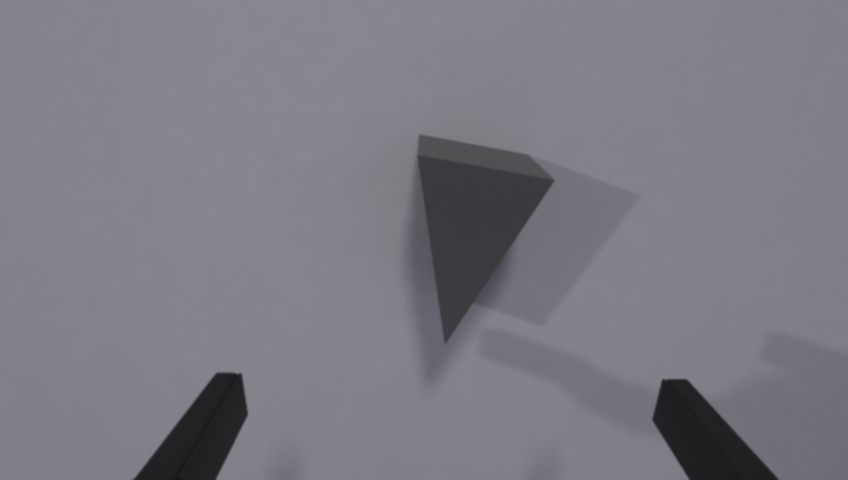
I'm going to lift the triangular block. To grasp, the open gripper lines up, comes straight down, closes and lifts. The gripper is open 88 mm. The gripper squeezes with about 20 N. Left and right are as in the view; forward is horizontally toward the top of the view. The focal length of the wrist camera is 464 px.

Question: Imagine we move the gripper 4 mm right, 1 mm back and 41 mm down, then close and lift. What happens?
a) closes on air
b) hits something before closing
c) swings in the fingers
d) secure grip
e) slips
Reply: d

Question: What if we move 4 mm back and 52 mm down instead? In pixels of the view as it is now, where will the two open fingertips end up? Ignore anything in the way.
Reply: (305, 292) and (579, 296)

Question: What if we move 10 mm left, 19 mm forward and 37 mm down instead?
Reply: (246, 244) and (568, 249)

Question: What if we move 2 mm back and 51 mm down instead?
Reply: (304, 291) and (580, 295)

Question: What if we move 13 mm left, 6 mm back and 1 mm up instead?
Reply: (188, 417) and (594, 423)

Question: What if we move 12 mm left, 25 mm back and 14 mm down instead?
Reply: (233, 434) and (569, 438)

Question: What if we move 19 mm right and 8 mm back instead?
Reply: (336, 422) and (736, 428)
